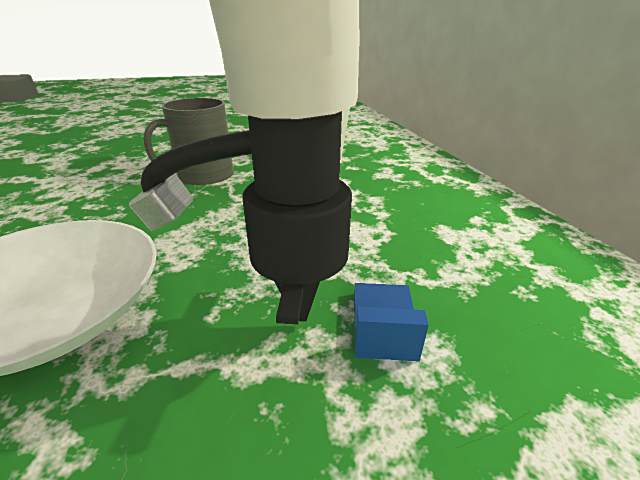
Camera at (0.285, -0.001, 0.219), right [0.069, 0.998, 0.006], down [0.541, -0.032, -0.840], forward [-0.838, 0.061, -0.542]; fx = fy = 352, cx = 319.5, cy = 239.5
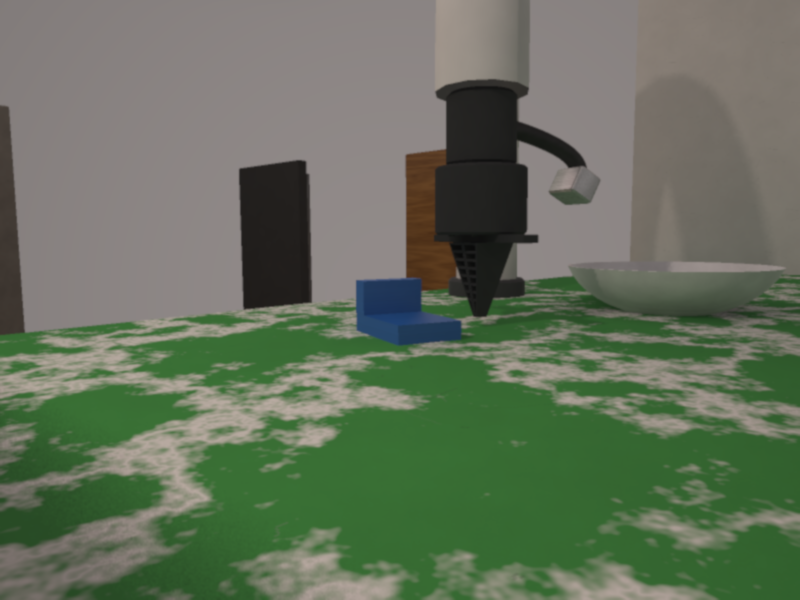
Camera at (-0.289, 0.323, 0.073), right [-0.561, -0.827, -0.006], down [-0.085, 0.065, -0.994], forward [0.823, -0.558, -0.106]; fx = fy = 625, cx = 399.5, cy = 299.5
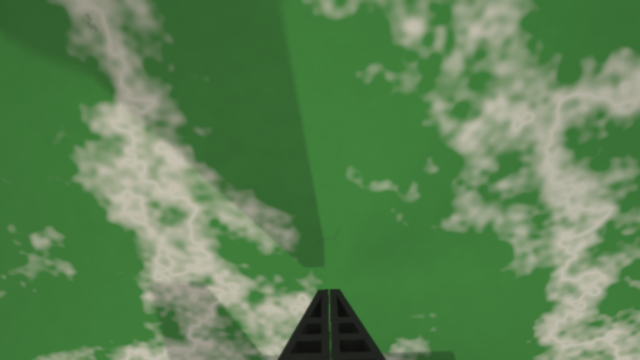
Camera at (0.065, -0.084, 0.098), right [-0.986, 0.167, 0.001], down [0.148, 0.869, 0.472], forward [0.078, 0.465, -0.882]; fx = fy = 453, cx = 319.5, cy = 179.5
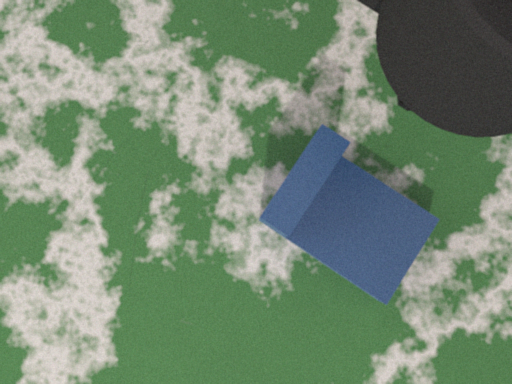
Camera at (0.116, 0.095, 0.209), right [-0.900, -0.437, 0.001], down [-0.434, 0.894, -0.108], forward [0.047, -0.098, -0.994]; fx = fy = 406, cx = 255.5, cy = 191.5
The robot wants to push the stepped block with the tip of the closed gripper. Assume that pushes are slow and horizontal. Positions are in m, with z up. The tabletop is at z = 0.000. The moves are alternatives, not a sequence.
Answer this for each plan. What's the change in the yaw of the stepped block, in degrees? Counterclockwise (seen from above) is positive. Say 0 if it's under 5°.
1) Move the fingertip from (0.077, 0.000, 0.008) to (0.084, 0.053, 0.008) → 0
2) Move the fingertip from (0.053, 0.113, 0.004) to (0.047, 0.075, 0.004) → 29
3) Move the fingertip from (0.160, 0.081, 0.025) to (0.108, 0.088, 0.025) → 15
